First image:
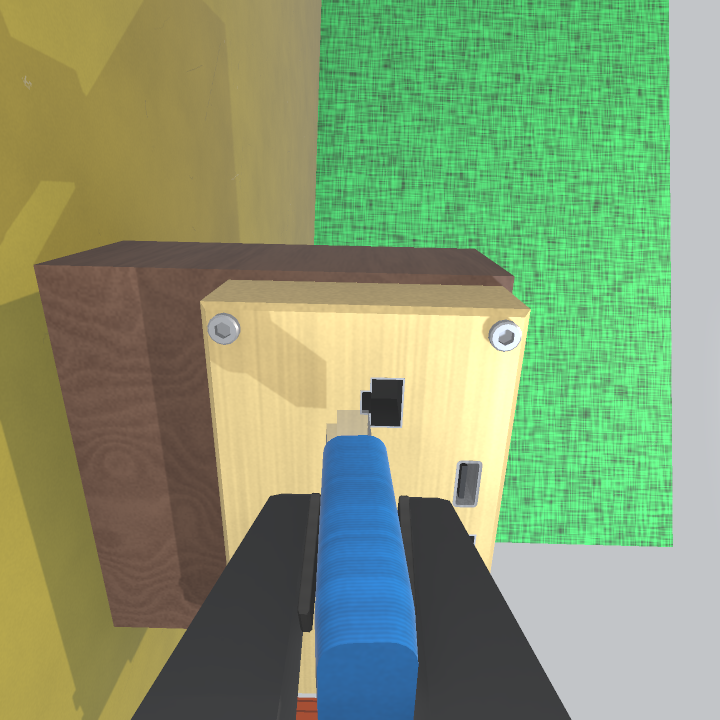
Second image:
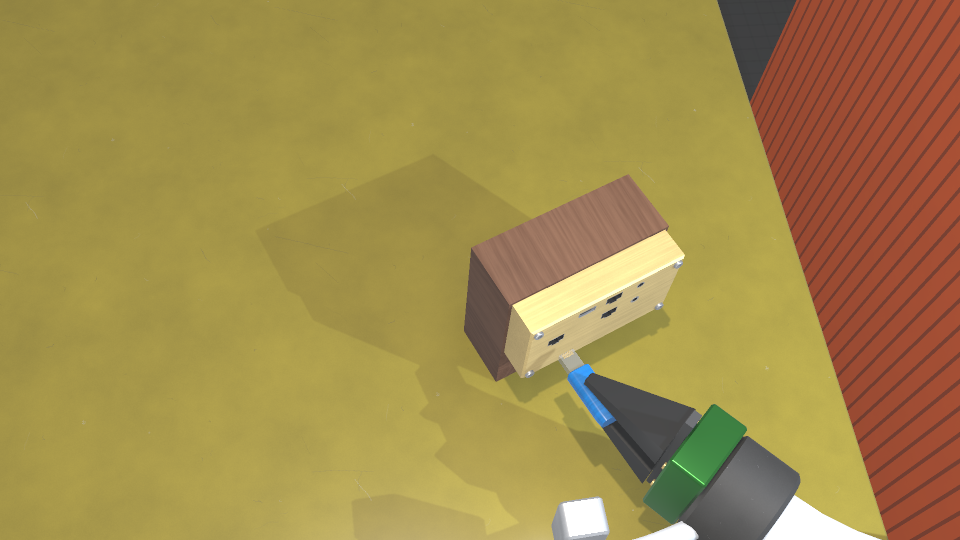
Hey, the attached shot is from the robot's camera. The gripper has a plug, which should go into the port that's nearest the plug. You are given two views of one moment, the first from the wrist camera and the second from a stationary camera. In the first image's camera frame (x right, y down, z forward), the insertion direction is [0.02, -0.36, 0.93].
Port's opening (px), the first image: (386, 403)
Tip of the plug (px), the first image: (352, 433)
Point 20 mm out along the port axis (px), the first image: (390, 448)
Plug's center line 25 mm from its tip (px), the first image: (356, 508)
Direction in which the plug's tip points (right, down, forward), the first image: [-0.04, -0.36, 0.93]
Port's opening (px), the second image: (556, 339)
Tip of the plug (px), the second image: (565, 354)
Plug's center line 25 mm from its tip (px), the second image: (585, 383)
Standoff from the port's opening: 10 mm
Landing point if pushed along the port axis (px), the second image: (557, 343)
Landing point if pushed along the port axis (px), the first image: (353, 412)
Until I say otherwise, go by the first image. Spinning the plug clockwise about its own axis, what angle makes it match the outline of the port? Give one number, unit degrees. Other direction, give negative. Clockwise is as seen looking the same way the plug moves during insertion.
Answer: 0
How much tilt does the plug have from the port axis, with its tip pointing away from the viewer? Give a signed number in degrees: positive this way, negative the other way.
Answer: 0
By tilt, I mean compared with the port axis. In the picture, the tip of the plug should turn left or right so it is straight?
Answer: right
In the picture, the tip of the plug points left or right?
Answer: left
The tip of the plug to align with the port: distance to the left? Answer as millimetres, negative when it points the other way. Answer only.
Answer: -8
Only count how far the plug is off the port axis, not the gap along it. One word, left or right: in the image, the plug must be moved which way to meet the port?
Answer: right
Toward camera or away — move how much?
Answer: 2 mm toward the camera.
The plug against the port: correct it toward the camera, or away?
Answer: toward the camera
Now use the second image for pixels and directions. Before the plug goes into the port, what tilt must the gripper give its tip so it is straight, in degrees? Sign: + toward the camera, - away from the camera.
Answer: +3°
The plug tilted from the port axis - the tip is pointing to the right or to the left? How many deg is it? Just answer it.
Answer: 1 degree left
